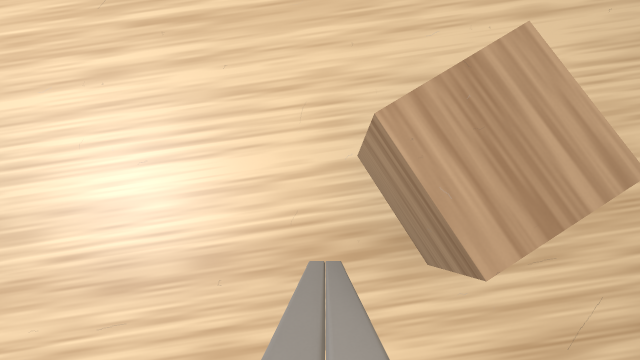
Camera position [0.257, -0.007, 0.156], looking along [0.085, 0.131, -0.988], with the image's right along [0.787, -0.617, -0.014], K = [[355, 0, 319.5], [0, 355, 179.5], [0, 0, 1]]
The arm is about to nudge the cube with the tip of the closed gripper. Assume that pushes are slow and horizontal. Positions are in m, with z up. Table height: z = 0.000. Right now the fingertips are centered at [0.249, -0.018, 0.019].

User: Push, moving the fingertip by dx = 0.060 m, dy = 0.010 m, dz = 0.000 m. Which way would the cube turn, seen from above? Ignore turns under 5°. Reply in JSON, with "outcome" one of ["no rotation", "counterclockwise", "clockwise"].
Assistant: {"outcome": "clockwise"}

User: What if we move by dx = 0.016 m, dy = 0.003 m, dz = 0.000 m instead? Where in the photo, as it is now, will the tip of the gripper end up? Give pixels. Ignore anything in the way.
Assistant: [353, 238]

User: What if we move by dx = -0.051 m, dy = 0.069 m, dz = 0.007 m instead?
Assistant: [101, 211]

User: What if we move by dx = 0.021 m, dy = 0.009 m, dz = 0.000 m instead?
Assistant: [354, 218]

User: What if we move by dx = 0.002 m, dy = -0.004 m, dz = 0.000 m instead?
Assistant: [335, 279]

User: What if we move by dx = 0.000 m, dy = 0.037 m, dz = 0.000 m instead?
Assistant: [266, 195]
